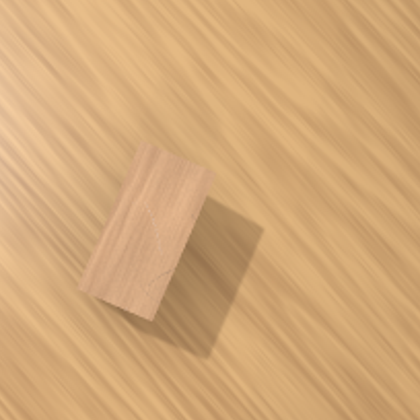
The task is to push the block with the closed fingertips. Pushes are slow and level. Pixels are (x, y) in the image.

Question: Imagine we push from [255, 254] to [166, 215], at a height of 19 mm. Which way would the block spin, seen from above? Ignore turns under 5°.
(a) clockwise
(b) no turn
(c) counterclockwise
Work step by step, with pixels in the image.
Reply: In the image, it goes mostly left.
The center of mass is at [146, 236].
The push's line passes above the center of mass.
Pushing left, above the center of mass, turns it counterclockwise.
Answer: c
